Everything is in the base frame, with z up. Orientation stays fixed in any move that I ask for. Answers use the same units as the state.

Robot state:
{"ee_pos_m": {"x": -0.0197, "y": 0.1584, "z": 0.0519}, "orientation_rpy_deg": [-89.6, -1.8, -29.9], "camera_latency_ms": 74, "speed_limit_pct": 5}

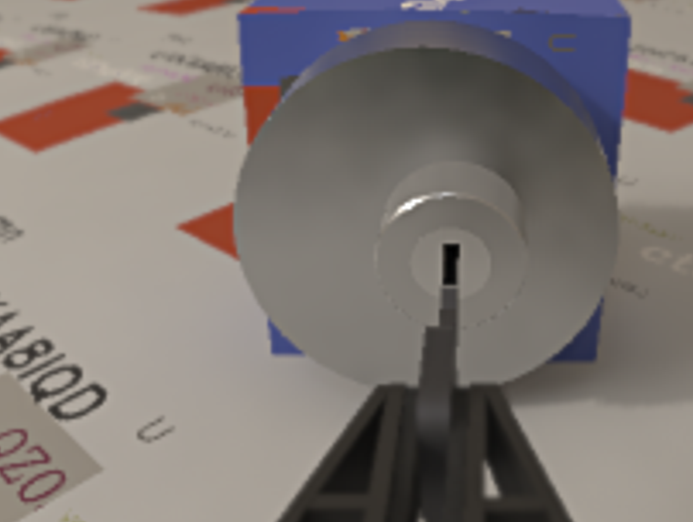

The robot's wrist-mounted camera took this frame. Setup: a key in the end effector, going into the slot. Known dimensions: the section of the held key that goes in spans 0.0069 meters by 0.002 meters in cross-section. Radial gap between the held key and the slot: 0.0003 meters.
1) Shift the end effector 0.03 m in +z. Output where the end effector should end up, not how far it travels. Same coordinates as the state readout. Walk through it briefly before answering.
Now at {"x": -0.0197, "y": 0.1584, "z": 0.0519}
Move by {"x": 0.0000, "y": 0.0000, "z": 0.0300}
x: -0.0197 + 0.0000 = -0.0197
y: 0.1584 + 0.0000 = 0.1584
z: 0.0519 + 0.0300 = 0.0819
Answer: {"x": -0.0197, "y": 0.1584, "z": 0.0819}
